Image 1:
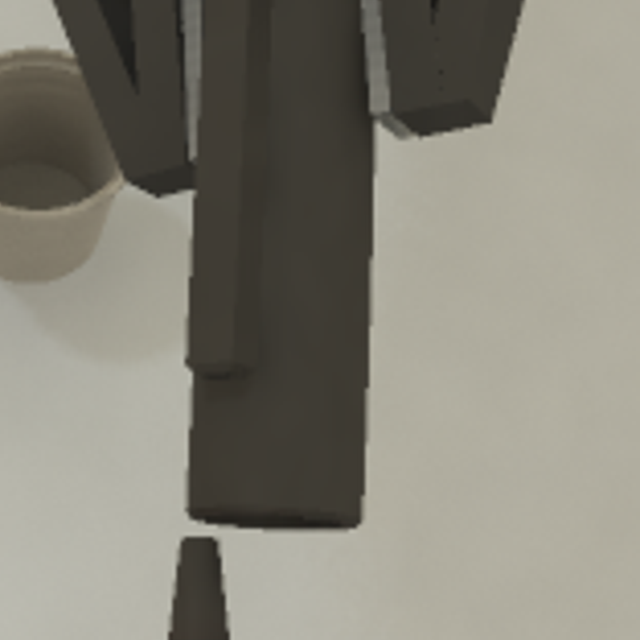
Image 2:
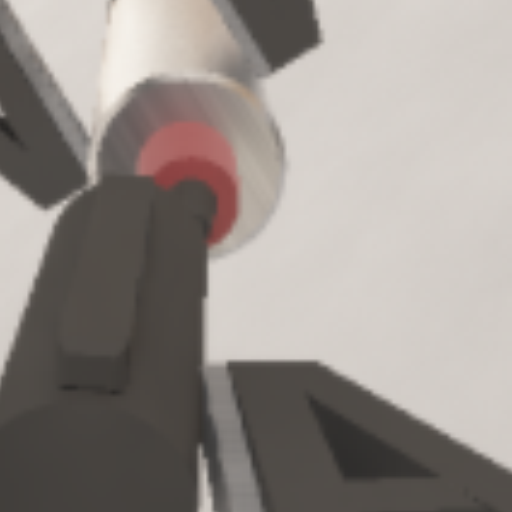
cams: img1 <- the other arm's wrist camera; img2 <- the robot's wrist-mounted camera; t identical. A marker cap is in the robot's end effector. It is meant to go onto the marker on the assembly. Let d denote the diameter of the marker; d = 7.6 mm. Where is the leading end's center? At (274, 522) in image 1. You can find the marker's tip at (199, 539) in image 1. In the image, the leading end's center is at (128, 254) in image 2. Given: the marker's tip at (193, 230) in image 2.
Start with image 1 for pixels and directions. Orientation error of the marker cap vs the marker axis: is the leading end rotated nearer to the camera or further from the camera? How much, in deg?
further, 1°

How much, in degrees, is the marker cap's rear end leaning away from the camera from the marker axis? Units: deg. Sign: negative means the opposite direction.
-1
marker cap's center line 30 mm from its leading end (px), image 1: (292, 51)
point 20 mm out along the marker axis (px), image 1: (201, 217)
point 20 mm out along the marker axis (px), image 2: (203, 334)
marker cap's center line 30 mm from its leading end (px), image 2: (92, 442)
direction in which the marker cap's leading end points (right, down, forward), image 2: [0.07, -0.16, 0.98]
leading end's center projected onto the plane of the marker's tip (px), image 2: (128, 250)
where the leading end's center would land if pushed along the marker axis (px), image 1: (274, 537)
